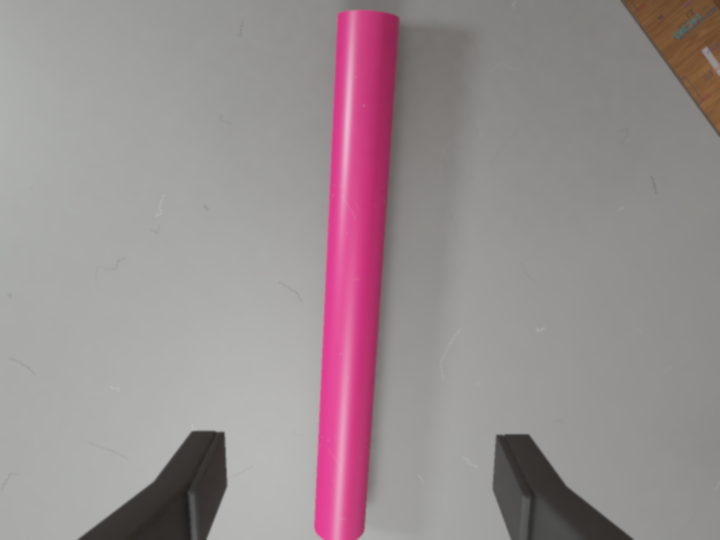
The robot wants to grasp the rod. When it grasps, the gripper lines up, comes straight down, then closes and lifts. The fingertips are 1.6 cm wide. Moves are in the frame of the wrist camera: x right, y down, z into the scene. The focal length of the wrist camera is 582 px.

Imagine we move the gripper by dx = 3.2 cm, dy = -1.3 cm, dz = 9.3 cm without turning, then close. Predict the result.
A finger hits the rod on the way in.

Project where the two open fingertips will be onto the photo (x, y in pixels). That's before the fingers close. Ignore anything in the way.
(356, 355) and (520, 357)
